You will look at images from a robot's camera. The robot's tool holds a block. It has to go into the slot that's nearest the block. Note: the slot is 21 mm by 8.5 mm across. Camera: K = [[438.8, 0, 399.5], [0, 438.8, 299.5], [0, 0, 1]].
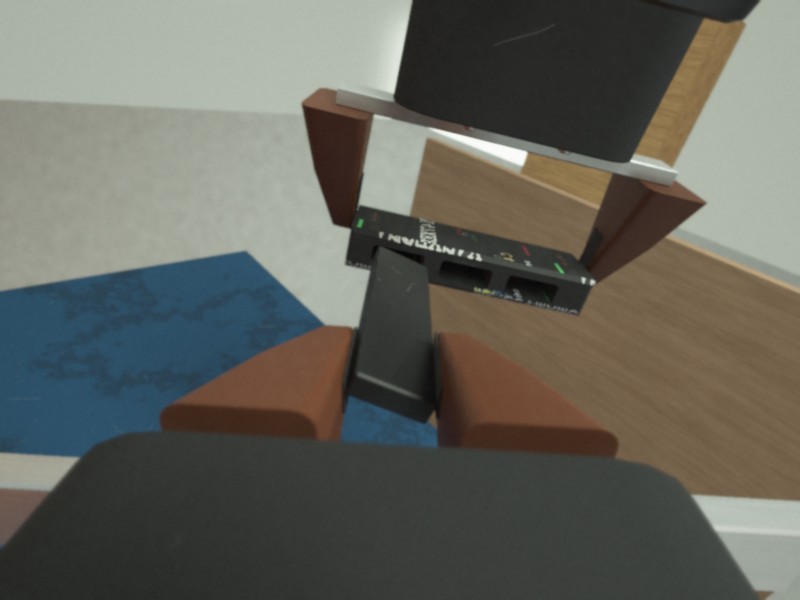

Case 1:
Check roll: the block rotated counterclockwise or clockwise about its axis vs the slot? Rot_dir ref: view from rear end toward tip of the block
clockwise

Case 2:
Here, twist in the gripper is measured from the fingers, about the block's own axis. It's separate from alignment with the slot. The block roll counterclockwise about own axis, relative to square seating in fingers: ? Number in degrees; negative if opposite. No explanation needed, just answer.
-22

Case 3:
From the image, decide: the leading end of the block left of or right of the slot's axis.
right

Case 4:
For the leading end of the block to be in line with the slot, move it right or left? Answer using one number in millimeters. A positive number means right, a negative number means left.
-1

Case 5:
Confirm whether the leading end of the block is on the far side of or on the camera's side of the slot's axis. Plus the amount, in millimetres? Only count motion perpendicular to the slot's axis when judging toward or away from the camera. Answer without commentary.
5 mm to the camera's side

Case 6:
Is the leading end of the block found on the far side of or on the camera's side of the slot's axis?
camera's side

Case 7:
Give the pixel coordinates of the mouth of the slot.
(397, 260)

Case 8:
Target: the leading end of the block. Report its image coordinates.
(399, 263)

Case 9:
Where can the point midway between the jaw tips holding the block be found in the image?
(395, 343)

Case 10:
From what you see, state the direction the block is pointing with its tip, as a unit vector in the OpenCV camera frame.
[0.02, -0.46, 0.89]

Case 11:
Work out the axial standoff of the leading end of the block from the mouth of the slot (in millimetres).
16

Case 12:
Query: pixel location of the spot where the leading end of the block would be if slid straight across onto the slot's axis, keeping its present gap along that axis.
(396, 276)

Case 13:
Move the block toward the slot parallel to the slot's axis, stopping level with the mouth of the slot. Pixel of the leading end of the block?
(400, 248)
